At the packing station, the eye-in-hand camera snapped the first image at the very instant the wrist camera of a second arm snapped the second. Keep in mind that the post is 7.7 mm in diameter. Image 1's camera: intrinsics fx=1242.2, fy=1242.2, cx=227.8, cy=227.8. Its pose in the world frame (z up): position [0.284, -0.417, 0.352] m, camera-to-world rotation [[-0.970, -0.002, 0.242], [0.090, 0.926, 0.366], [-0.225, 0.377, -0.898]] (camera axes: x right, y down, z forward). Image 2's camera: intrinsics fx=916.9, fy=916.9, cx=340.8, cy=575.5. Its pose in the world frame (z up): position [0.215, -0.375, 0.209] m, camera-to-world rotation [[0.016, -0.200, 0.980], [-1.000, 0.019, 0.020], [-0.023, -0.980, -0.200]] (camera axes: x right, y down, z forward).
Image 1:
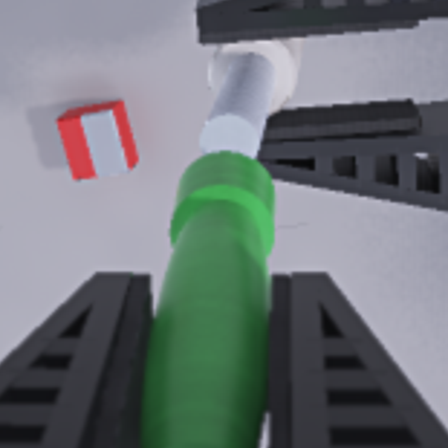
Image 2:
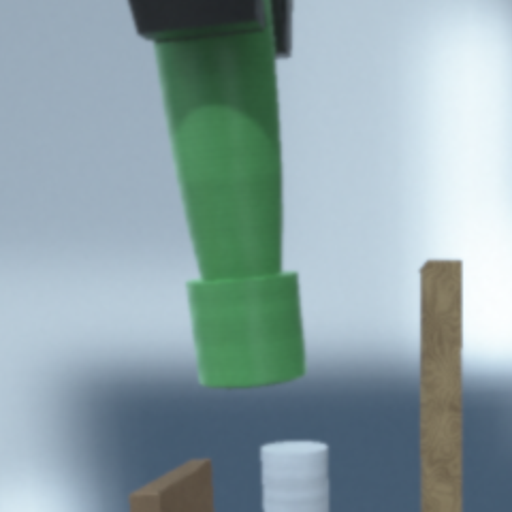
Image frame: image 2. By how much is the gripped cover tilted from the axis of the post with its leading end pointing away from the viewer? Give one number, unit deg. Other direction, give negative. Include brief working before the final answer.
If it were straight, the gripped cover would be seen about 84° from end-on
It's seen about 81° from end-on
Its back end leans 84 - 81 = 3° toward the viewer, so its leading end points away from the viewer
So: +3

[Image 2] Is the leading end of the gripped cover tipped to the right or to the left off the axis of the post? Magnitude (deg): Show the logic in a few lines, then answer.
Leading end at (253, 378)
30 mm back along its center line: (218, 83)
If it were straight, that would be at (240, 84)
The difference has a component of 20.8 px to the left
At about 9.76 px/mm, that's 20.8 / 9.76 = 2.1 mm
Its back end leans asin(2.1 / 30) = 4° that way, so its leading end points to the right
So: right, 4°
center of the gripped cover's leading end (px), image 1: (226, 195)
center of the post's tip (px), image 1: (229, 143)
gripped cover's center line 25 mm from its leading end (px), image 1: (216, 289)
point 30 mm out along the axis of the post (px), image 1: (200, 227)
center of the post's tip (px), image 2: (294, 447)
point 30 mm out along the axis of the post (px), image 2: (284, 168)
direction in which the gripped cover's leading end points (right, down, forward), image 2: [0.08, 0.92, 0.37]
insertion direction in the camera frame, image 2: [0.02, 0.95, 0.32]
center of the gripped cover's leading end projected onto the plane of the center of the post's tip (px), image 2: (257, 448)
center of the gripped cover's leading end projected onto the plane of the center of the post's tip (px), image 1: (232, 174)

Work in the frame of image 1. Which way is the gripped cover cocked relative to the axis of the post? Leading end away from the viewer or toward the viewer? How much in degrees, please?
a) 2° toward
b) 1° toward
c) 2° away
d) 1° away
a

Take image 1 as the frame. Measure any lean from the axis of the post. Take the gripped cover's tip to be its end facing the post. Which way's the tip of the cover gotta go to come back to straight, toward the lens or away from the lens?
Away
